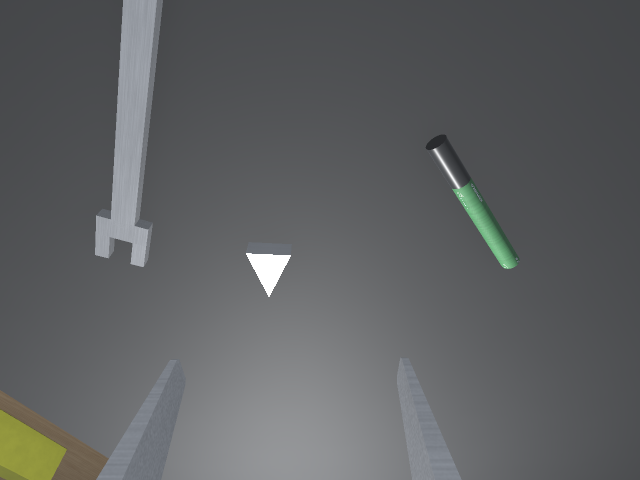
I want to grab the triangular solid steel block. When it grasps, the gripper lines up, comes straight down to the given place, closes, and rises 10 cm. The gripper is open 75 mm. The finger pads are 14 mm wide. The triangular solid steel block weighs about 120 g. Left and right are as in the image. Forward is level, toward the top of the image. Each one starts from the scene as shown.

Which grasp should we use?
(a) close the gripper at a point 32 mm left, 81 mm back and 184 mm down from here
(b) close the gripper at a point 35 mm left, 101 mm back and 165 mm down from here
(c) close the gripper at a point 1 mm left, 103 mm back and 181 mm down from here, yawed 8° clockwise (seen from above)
(a)
